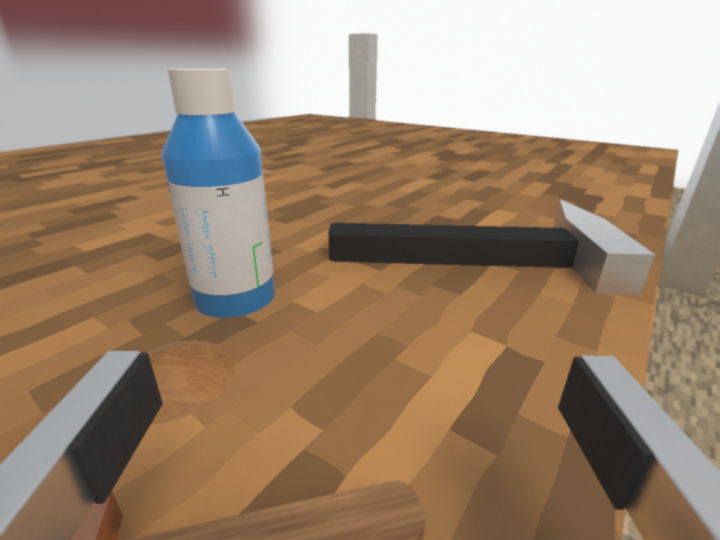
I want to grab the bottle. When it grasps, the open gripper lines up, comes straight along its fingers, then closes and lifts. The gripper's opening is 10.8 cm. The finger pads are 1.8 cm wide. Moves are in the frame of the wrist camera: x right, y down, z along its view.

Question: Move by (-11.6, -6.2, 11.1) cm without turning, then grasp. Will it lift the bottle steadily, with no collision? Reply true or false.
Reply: false

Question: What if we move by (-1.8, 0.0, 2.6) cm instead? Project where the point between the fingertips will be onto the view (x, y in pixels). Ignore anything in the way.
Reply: (305, 358)

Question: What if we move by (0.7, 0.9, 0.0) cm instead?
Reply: (386, 412)

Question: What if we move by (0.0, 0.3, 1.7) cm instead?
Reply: (360, 375)
